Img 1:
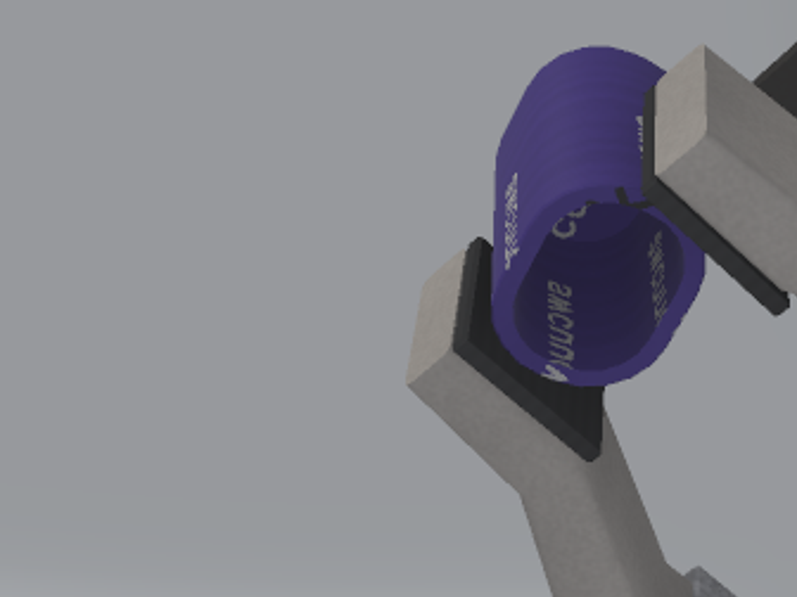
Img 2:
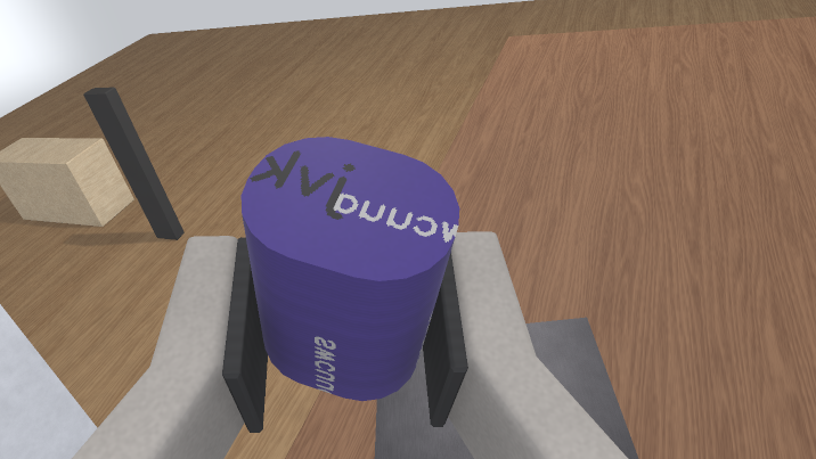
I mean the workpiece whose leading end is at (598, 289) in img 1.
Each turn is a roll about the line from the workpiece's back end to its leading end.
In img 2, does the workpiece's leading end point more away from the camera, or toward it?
Away
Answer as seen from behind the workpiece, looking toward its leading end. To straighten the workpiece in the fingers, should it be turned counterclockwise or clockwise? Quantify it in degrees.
Counterclockwise, 20 deg
